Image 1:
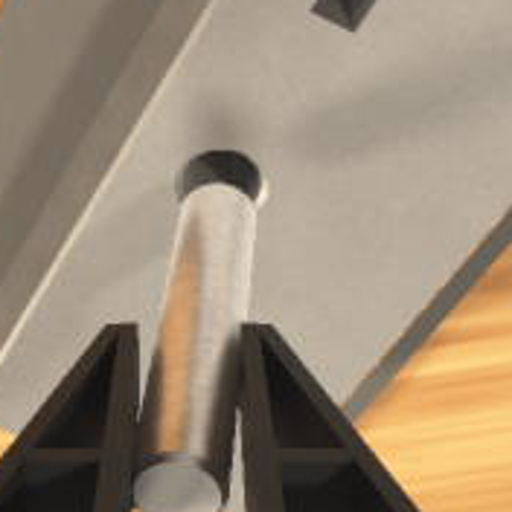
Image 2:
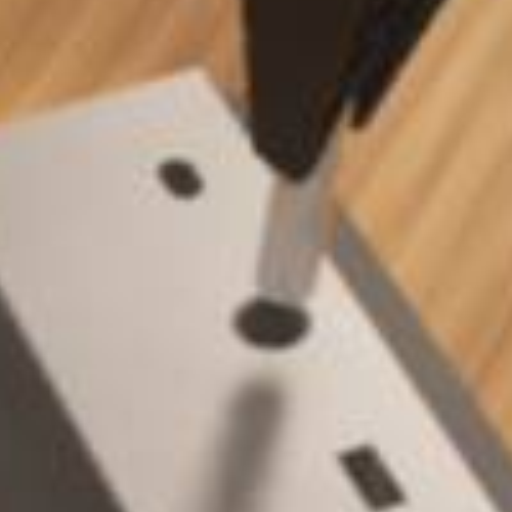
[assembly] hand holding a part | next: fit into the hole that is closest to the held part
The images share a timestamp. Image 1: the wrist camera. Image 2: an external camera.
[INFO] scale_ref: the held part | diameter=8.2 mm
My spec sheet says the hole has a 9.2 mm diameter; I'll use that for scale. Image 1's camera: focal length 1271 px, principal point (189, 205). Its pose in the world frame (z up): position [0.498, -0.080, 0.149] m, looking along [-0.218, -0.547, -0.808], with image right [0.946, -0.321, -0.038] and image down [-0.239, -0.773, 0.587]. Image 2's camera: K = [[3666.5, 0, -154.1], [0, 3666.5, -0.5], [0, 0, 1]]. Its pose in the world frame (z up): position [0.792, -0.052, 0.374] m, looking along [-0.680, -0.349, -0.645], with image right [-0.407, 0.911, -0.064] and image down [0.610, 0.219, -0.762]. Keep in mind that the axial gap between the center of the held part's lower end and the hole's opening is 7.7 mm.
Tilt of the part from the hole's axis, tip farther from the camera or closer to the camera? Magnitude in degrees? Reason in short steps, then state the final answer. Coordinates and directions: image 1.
Tip at (218, 213)
30 mm back along its center line: (193, 384)
If it were straight, that would be at (212, 411)
The difference has a component of 25.1 px closer to the camera
At about 8.06 px/mm, that's 25.1 / 8.06 = 3.1 mm
Its back end leans asin(3.1 / 30) = 6° that way, so its tip points farther from the camera
So: 6° farther
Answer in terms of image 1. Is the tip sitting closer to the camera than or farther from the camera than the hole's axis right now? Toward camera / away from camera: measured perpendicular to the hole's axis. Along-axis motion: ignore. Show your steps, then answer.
Image 1: tip at (218, 213), hole at (221, 186)
Image 2: tip at (284, 284), hole at (271, 321)
Let g be the gap along the axis, d the offset away from image 1's camera, and s the offset to the right in image 1
s ≈ -0.2 mm
In image 1 it looks 3.0 mm out along the axis: 0.58 g + 0.82 d = 3.0
In image 2 it looks 1.6 mm across the axis (right is positive): -0.79 d - 0.61 s = 1.6
Solving: g = 7.8 mm, d = -1.9 mm
So: closer
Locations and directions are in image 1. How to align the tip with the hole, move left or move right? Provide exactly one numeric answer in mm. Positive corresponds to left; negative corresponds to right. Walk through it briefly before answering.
Tip at (218, 213), hole at (221, 186)
Gap along the axis ≈ 7.7 mm
Pushed straight in, it lands at (219, 173)
Its miss has a component of 2.1 px left
Scale that way ≈ 8.79 px/mm
Offset = 2.1 / 8.79 = 0.2 mm
So: -0.2
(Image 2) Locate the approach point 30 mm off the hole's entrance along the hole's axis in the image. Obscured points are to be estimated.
(274, 152)
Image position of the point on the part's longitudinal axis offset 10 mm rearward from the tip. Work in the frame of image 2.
(295, 230)
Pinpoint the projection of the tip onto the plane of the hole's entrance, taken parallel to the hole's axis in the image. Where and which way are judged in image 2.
(284, 327)
